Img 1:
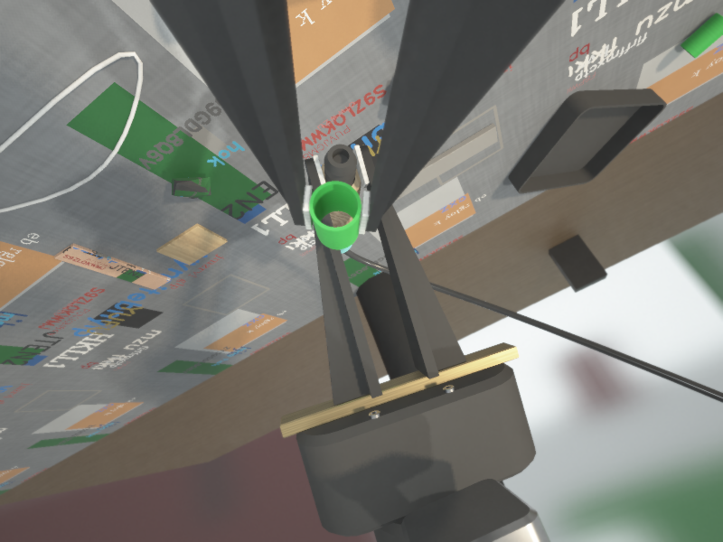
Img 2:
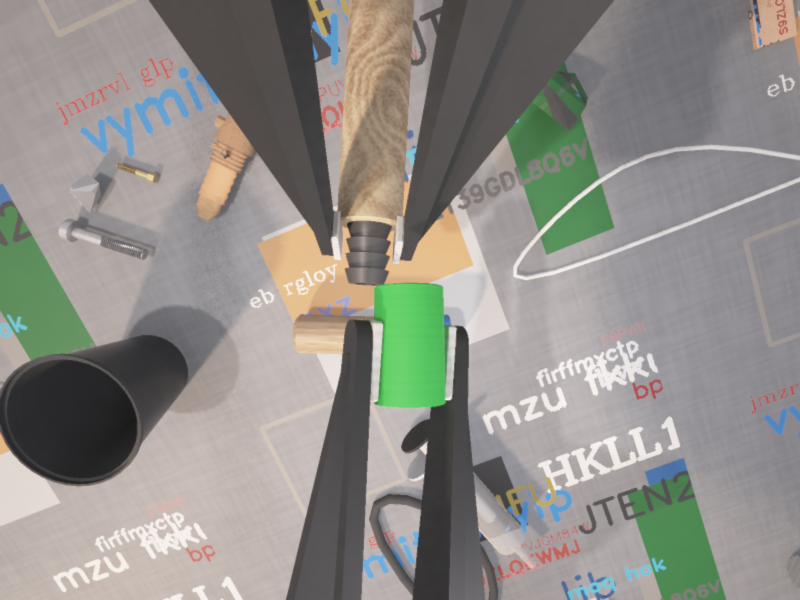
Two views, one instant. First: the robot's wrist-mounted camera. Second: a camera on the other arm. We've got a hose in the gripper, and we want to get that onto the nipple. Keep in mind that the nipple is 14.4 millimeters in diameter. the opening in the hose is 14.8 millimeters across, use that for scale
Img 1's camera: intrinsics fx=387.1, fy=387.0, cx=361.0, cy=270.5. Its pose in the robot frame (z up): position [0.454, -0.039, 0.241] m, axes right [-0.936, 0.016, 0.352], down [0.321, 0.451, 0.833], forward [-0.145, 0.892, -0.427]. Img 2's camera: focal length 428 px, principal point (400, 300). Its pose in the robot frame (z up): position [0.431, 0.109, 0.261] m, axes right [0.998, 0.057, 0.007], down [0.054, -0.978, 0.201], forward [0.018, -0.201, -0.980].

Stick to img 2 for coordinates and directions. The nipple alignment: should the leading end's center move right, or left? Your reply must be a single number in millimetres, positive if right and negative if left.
-11.8
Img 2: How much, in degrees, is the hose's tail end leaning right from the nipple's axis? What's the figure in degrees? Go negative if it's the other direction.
3.4
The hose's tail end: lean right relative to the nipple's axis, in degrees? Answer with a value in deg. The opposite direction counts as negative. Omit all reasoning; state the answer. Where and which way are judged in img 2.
3.4
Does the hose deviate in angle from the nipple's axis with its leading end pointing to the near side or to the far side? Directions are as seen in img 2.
far side
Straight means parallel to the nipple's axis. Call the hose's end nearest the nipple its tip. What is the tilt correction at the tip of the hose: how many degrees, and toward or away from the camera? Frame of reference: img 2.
3.0° toward the camera
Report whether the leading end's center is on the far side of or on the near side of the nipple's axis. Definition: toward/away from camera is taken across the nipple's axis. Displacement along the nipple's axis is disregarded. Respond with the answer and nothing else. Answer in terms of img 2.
near side
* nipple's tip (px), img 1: (340, 155)
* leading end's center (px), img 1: (337, 228)
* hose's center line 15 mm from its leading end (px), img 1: (336, 217)
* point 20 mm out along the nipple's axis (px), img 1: (341, 128)
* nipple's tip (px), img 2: (366, 284)
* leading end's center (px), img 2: (408, 287)
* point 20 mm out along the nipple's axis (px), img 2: (362, 347)
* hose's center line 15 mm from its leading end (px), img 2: (409, 348)
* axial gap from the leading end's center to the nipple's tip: 2.5 mm
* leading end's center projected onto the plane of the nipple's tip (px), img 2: (409, 276)
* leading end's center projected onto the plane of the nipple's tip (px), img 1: (337, 231)
